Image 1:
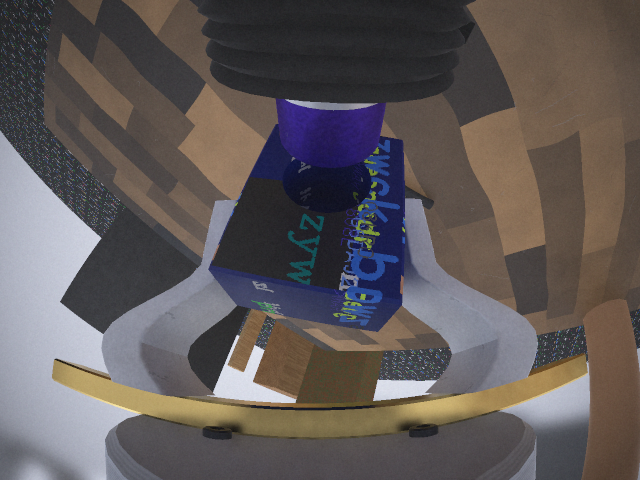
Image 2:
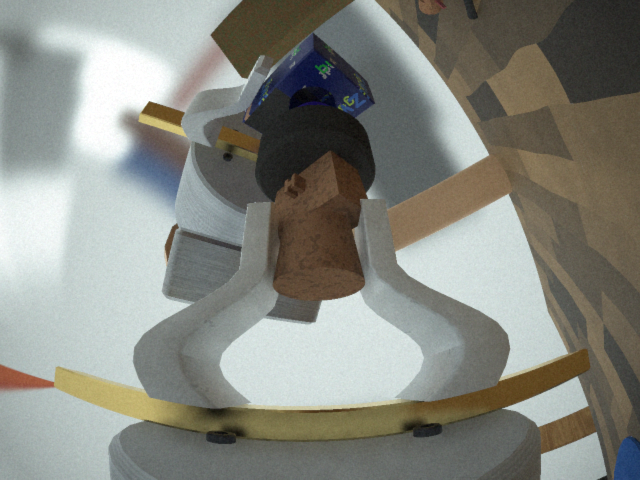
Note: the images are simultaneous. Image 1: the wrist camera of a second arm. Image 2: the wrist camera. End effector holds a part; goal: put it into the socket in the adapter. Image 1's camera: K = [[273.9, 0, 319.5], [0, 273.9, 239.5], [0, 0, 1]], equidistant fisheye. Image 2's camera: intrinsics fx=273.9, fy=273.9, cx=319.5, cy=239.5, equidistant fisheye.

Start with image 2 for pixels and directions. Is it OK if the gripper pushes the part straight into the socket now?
Yes. It's lined up and straight, so push it straight in.
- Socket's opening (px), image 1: (327, 177)
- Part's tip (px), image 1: (329, 136)
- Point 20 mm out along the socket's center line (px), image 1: (330, 88)
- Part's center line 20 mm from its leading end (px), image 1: (333, 26)
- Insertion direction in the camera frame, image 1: [-0.01, 0.53, 0.85]
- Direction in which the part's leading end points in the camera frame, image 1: [-0.01, 0.53, 0.85]
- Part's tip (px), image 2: (313, 121)
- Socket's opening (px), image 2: (312, 106)
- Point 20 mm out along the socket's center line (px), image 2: (313, 138)
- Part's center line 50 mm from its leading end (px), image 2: (317, 245)
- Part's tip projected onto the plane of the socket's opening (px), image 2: (313, 106)
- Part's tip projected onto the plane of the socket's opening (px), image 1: (328, 176)
